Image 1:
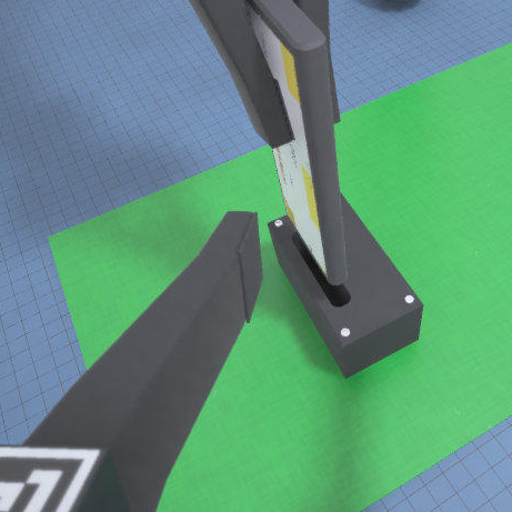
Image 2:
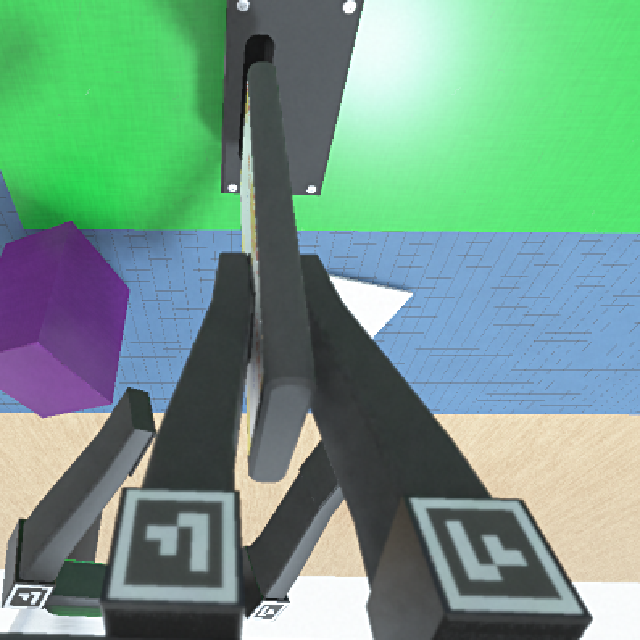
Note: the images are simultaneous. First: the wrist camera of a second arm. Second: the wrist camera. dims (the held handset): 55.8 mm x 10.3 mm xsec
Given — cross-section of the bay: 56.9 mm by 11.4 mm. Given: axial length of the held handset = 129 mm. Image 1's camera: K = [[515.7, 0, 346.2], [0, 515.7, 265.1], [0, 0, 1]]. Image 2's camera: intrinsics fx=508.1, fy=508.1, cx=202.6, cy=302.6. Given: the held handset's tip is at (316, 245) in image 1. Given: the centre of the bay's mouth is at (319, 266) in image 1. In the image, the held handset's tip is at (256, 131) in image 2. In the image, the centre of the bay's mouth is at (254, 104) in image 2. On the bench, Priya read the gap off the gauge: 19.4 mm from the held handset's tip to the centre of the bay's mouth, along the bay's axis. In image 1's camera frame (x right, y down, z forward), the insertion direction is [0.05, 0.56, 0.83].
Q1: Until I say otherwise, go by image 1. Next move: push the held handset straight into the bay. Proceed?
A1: Yes. It's lined up and straight, so guide it straight in.
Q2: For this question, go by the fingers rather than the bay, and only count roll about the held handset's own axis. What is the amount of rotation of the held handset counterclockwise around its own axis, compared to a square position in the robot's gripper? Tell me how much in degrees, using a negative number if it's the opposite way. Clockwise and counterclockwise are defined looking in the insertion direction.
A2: 0
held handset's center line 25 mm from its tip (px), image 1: (311, 214)
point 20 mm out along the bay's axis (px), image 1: (316, 244)
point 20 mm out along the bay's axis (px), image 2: (256, 131)
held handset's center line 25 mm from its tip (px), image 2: (259, 169)
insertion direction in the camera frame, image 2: [0.03, -0.78, 0.63]
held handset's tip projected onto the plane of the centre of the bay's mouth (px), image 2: (254, 104)
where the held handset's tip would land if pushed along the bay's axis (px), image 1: (319, 266)
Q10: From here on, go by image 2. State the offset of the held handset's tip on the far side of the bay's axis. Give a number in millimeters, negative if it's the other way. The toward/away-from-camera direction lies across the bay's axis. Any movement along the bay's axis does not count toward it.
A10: 0
